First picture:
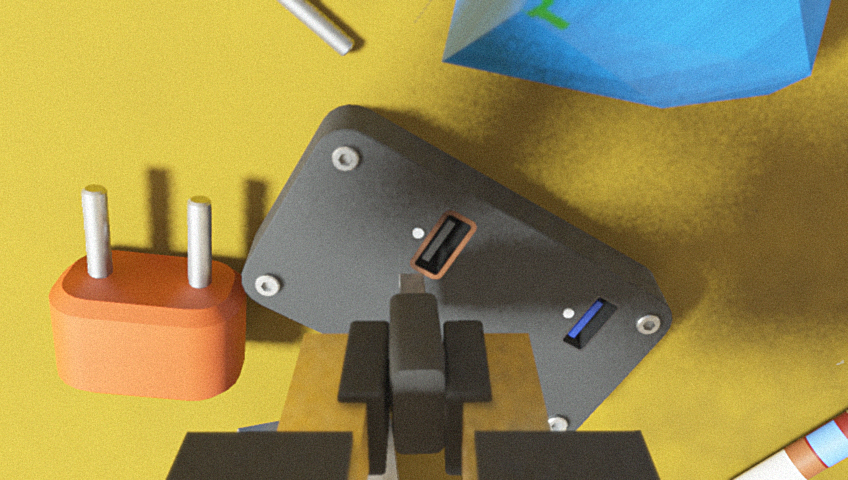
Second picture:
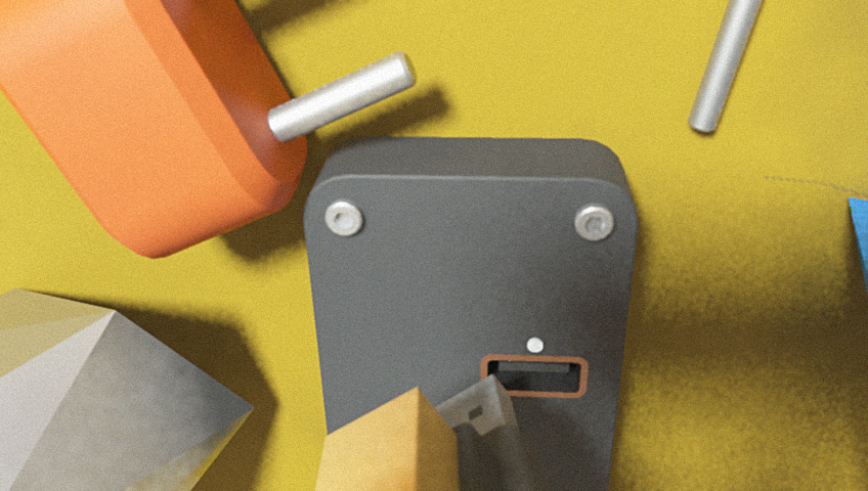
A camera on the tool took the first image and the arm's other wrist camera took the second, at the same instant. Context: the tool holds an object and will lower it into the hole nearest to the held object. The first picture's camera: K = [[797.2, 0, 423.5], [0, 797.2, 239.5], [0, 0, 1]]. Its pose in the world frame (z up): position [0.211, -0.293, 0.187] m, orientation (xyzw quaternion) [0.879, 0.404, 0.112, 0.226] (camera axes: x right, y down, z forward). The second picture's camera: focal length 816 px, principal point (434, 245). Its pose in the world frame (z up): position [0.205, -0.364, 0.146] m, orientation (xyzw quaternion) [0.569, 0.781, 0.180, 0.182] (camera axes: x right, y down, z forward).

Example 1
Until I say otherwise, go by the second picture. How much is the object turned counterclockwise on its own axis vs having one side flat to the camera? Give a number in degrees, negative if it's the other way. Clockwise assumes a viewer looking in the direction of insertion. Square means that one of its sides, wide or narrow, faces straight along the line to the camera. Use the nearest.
25
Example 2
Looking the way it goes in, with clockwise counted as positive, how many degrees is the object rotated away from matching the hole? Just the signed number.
-32
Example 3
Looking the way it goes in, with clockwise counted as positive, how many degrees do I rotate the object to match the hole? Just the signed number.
+32
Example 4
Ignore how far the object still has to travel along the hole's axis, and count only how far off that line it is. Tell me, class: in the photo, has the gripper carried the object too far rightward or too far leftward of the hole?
It has carried it too far leftward.
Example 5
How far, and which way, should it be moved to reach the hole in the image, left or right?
9 mm right
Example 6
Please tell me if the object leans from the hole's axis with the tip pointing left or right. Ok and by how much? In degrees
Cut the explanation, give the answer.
left, 9 degrees
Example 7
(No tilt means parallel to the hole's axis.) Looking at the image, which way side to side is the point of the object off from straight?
Left
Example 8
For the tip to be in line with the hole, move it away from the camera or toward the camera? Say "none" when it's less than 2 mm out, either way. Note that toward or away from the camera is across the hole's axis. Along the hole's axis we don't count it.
none
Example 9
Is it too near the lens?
Yes
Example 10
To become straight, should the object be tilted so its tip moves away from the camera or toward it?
It should be tilted so its tip moves toward the camera.
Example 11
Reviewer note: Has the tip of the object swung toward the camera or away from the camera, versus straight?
The tip has swung 4° away from the camera.
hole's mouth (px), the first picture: (442, 245)
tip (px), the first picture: (411, 303)
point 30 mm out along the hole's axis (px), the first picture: (449, 340)
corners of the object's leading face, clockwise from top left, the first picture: (398, 273), (423, 272), (424, 332), (400, 332)
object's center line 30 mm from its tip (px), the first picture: (417, 386)
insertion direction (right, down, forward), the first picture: [-0.02, -0.49, 0.87]
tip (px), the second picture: (462, 407)
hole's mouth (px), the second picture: (533, 376)
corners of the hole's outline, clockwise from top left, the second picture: (487, 359), (581, 362), (579, 392), (487, 389)
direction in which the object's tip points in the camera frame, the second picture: [-0.07, -0.43, 0.90]
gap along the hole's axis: 8 mm
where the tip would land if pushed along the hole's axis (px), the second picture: (465, 367)
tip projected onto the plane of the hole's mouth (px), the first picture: (411, 279)
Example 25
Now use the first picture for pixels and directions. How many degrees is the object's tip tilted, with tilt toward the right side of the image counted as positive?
-2°
